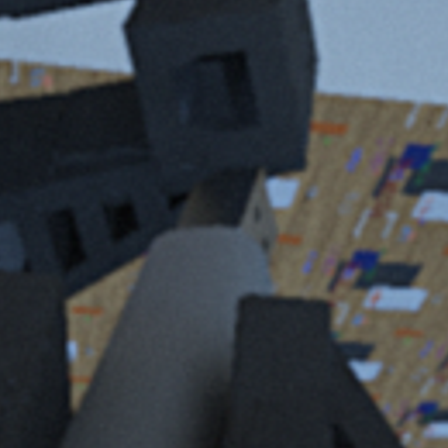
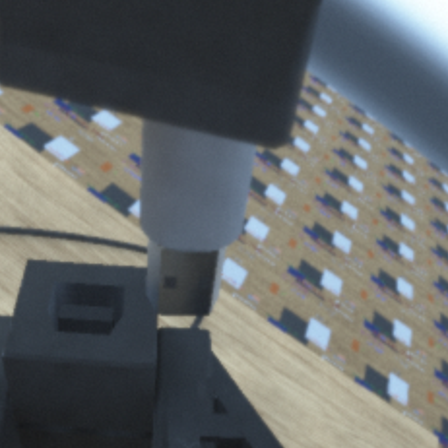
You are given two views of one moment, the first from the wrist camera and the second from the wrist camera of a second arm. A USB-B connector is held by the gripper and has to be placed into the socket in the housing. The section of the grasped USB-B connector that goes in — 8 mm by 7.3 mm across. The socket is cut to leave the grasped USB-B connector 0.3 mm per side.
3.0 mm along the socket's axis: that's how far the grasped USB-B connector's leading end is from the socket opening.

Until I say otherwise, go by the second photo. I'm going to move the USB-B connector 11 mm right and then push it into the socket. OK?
No. That move goes the wrong way. Swing the USB-B connector's tail end 5° away from the camera, pivoting on its tip. Twist it 2° clockwise, as seen from its tail end. Shift the USB-B connector 11 mm left. Then guide it straight in.
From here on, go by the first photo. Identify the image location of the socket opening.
[215, 93]
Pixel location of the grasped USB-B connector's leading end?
[236, 201]
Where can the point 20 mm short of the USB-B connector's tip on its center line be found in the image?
[192, 322]
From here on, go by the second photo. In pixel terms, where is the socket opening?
[85, 307]
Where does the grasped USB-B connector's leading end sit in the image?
[182, 292]
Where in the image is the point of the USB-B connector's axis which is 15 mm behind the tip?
[192, 190]
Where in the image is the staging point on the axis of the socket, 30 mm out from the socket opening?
[79, 66]
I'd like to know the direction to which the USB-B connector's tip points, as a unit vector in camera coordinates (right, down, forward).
[-0.08, 0.78, 0.62]
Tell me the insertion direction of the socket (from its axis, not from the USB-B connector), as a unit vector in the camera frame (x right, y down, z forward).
[-0.08, 0.83, 0.55]
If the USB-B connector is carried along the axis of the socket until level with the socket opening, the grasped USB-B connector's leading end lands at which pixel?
[180, 310]
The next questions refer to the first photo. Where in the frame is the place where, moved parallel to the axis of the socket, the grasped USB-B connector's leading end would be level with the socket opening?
[240, 186]
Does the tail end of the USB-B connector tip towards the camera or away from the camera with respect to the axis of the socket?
away
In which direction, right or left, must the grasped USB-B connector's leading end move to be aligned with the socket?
left
